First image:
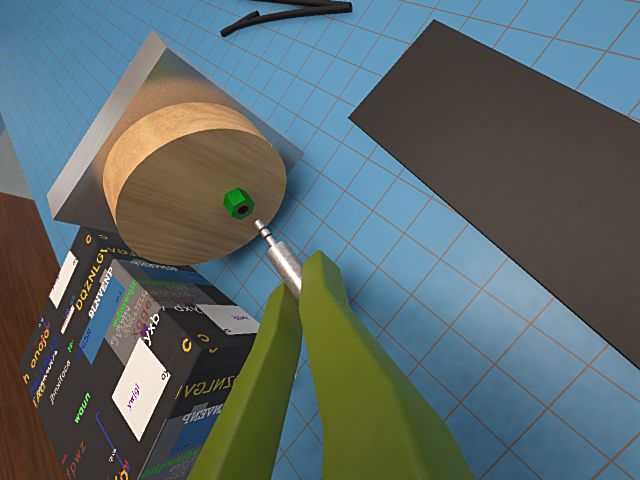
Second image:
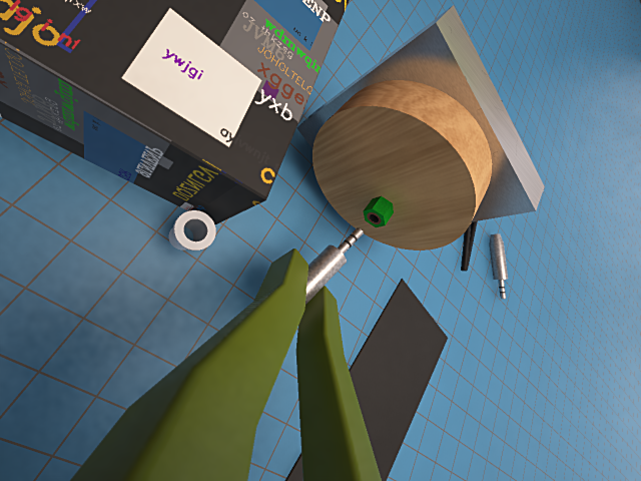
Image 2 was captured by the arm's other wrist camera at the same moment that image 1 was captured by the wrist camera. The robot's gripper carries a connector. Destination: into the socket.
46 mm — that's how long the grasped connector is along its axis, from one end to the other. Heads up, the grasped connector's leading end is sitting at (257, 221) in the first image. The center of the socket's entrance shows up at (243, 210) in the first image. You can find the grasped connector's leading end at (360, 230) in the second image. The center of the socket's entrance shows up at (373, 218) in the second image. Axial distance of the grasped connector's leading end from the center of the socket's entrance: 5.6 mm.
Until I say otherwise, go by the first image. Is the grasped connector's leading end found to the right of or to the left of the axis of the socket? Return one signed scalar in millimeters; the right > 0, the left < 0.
1.9
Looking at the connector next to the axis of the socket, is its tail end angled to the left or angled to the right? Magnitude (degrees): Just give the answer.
Right, 1°
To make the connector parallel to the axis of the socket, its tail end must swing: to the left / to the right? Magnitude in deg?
Left, 1°
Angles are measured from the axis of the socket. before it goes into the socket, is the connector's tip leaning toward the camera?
yes
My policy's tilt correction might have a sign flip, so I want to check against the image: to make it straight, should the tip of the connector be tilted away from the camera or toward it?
The tip should be tilted away from the camera.
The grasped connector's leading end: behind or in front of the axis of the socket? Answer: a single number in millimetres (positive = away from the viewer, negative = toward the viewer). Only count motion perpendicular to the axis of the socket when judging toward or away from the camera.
3.4
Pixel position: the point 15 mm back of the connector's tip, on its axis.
(278, 250)
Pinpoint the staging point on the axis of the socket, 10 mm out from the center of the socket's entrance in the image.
(254, 227)
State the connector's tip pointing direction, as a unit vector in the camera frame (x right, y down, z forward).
[-0.58, -0.75, 0.31]
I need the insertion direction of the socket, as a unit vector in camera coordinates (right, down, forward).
[-0.55, -0.68, 0.49]
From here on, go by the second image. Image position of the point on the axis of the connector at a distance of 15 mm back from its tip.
(335, 255)
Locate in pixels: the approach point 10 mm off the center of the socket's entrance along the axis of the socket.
(361, 236)
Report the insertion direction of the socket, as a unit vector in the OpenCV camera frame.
[0.54, -0.69, 0.48]
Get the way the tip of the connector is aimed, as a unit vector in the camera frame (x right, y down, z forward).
[0.67, -0.65, 0.36]
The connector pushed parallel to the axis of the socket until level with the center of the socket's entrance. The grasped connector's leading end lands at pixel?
(367, 220)
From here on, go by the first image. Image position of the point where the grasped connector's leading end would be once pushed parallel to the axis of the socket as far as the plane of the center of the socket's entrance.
(250, 212)
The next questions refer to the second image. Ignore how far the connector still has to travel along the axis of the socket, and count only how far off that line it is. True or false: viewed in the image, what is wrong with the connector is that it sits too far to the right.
False
